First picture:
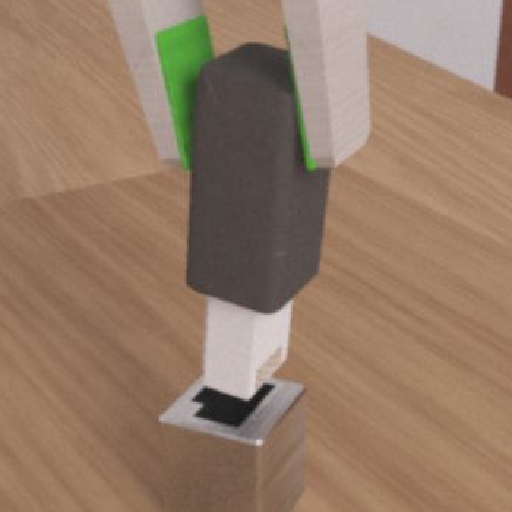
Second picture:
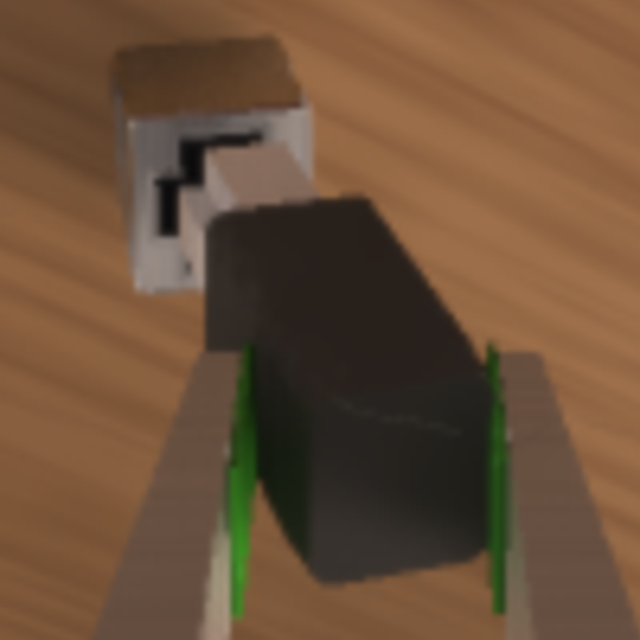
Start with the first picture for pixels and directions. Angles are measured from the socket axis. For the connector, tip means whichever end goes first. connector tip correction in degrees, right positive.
5
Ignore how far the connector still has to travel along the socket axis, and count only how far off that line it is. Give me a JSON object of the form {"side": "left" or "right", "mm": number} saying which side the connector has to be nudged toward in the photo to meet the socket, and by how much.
{"side": "left", "mm": 1.5}
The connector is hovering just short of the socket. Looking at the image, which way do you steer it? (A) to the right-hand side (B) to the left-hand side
B
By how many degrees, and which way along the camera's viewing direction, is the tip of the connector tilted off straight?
4° away from the camera
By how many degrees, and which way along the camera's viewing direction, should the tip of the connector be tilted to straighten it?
4° toward the camera
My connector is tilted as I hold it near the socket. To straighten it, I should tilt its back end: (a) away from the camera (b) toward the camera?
a
